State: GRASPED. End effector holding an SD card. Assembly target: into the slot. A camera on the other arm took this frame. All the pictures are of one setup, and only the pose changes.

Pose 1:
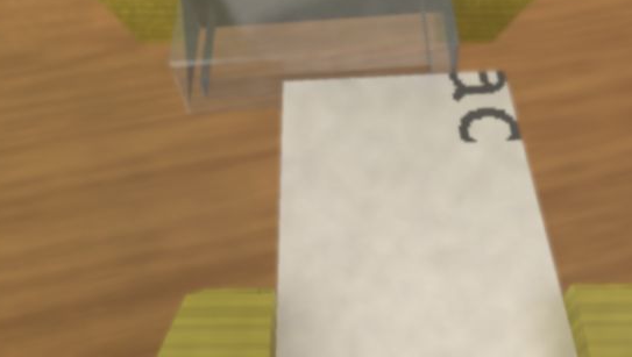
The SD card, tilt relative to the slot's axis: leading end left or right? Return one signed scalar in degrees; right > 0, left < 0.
-1

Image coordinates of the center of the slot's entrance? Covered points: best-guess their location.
[315, 82]

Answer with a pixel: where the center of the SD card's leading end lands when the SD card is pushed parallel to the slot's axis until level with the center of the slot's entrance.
[392, 78]

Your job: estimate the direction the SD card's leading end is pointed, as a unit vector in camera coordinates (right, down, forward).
[-0.01, -0.73, 0.69]

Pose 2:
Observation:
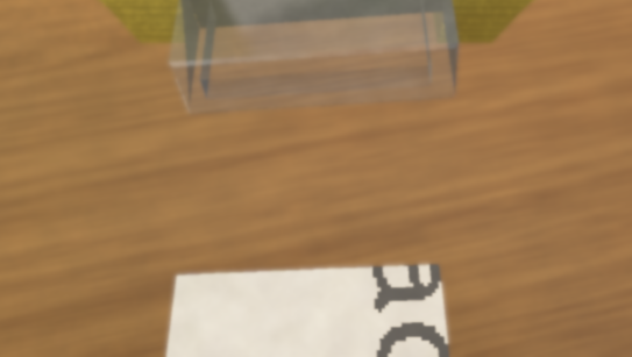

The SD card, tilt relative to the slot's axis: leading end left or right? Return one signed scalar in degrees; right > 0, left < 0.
0

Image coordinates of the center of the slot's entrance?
[315, 82]

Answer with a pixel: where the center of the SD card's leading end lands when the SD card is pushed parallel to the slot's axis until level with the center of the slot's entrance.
[309, 81]

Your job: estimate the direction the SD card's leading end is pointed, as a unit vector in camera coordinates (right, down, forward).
[0.00, -0.78, 0.63]

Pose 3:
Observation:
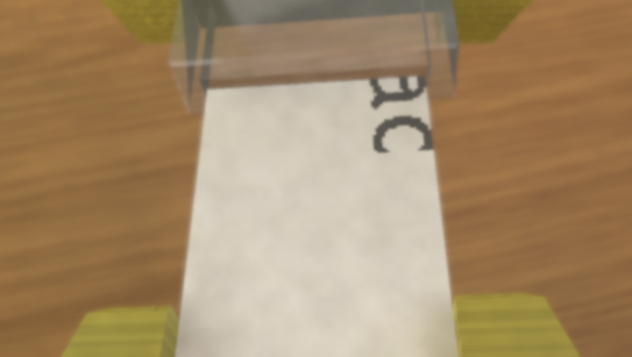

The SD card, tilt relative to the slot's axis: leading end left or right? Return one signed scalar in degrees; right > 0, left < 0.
0

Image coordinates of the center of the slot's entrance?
[315, 82]

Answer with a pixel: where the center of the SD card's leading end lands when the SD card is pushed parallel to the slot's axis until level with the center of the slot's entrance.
[315, 82]

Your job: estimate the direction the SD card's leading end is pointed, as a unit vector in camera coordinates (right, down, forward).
[0.01, -0.78, 0.63]

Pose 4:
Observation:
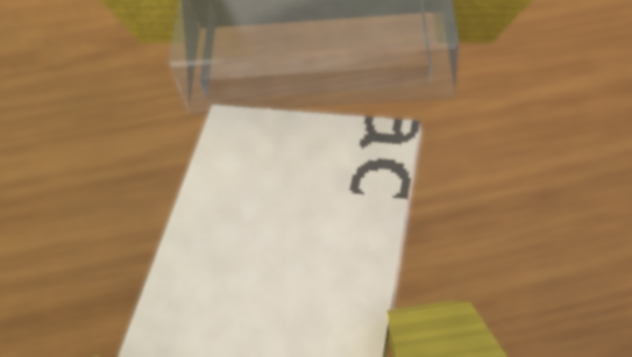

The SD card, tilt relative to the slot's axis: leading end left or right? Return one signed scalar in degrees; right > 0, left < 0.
12

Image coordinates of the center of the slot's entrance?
[315, 82]

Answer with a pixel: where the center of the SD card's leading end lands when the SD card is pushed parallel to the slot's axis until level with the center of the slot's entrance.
[314, 97]

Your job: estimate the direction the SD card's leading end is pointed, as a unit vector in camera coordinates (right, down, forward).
[0.22, -0.78, 0.59]

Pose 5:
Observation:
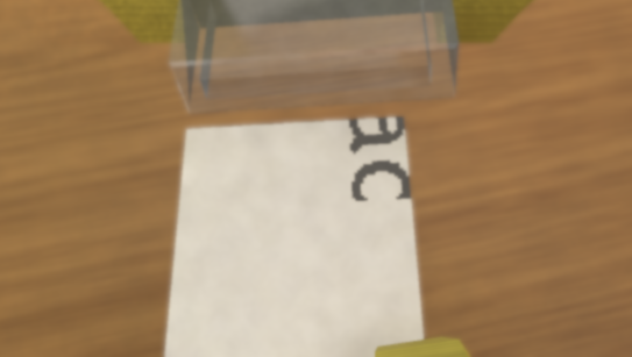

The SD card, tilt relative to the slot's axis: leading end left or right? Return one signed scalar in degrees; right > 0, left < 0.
-1

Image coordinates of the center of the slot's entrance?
[315, 82]

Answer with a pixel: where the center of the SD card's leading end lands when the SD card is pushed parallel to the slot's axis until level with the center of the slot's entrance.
[295, 97]

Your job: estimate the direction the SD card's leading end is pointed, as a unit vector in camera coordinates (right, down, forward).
[-0.01, -0.84, 0.55]

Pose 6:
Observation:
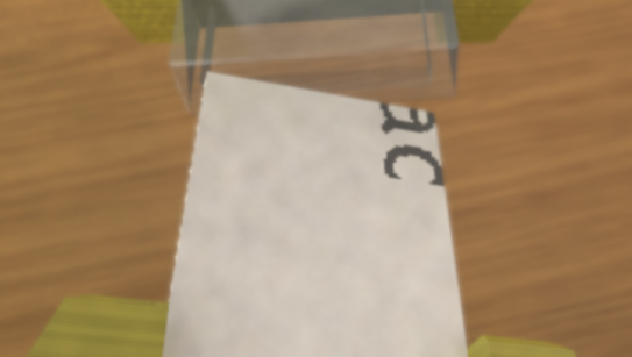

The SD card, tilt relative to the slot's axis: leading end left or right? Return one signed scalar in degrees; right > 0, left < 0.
0

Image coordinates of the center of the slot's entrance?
[315, 82]

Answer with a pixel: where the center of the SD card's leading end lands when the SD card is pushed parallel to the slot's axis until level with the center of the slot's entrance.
[320, 61]

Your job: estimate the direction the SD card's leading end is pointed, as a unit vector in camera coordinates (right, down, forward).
[0.01, -0.71, 0.71]

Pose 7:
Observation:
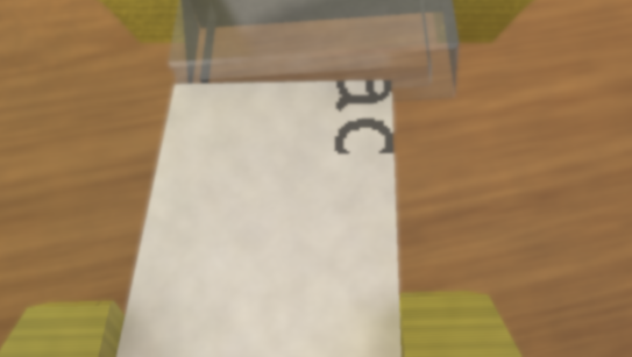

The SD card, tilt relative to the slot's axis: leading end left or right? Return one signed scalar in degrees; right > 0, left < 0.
2

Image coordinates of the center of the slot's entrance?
[315, 82]

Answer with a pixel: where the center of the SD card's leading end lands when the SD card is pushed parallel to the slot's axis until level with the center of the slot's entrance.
[282, 82]

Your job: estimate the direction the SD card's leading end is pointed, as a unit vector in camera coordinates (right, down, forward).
[0.04, -0.76, 0.65]

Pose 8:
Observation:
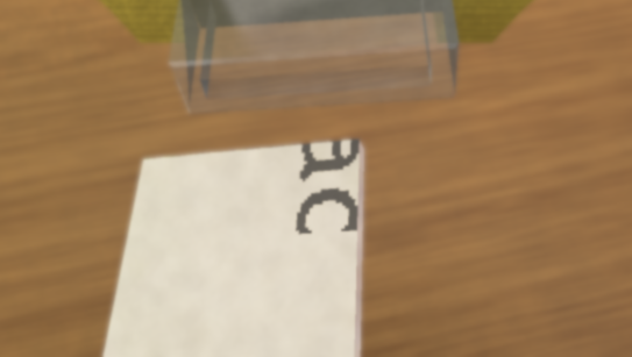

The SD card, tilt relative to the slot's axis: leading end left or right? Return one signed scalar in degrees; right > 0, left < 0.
3

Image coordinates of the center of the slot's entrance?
[315, 82]

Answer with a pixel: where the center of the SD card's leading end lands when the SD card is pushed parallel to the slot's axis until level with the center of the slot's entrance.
[255, 86]

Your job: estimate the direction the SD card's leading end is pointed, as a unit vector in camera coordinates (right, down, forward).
[0.06, -0.83, 0.55]
